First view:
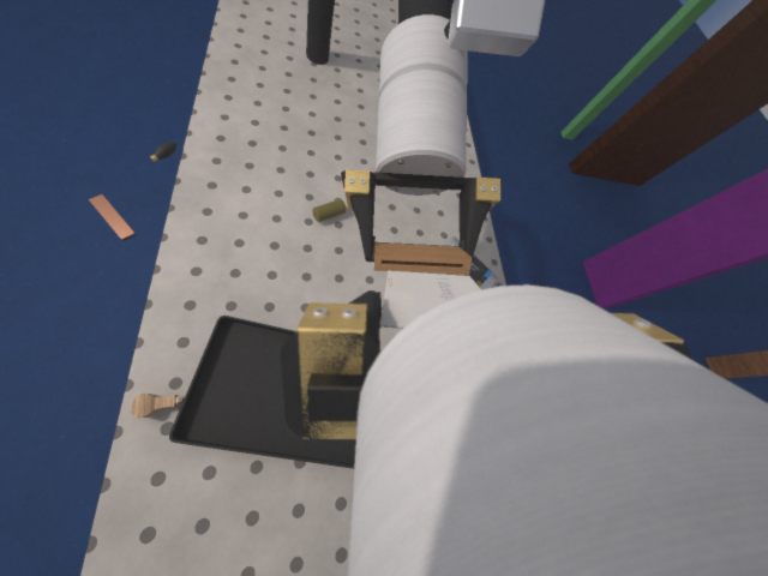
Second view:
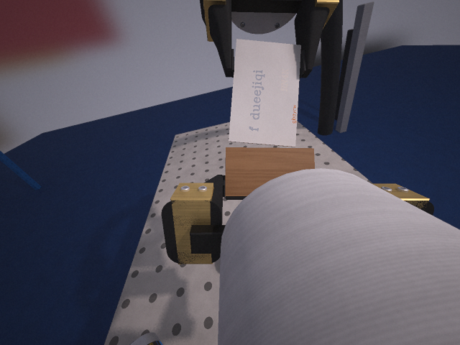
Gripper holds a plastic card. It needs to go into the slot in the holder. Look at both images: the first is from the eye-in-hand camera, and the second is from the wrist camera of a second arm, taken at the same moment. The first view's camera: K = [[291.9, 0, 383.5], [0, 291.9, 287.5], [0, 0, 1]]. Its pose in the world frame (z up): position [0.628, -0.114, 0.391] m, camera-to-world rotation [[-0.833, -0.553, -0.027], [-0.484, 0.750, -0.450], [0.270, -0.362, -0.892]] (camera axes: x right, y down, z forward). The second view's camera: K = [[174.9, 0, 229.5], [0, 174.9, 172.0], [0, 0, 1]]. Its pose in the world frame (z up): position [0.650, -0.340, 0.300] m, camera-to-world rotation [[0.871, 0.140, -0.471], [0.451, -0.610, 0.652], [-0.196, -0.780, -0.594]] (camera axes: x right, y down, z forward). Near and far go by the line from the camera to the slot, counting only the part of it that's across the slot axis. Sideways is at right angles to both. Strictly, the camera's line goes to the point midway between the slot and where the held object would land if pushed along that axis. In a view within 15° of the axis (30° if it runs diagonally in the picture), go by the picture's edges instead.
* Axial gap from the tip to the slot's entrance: 5.5 mm
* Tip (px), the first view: [428, 273]
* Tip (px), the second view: [262, 144]
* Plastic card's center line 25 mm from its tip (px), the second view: [264, 113]
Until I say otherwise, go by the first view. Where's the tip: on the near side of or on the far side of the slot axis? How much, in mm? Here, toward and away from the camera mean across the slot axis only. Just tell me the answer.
Far side, 6.1 mm
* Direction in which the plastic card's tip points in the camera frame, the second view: [-0.08, 1.00, -0.06]
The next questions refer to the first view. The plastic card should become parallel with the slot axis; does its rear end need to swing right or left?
Right
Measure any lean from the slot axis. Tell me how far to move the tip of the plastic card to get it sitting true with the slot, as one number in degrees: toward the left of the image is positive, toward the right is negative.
2°
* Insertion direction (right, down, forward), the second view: [0.00, 1.00, -0.10]
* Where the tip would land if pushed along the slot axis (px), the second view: [262, 151]
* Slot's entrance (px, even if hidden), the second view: [268, 149]
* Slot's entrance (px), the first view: [422, 264]
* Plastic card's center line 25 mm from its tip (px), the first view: [432, 284]
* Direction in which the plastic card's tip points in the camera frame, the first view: [0.05, -0.30, 0.95]
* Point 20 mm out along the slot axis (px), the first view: [427, 273]
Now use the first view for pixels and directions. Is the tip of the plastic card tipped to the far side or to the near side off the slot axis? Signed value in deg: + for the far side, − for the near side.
4
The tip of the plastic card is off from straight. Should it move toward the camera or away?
toward
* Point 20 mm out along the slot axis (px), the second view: [267, 124]
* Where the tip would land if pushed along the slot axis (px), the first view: [427, 271]
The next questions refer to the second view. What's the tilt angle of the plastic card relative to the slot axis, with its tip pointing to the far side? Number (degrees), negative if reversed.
1
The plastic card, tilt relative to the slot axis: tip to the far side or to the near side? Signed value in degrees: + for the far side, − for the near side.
1
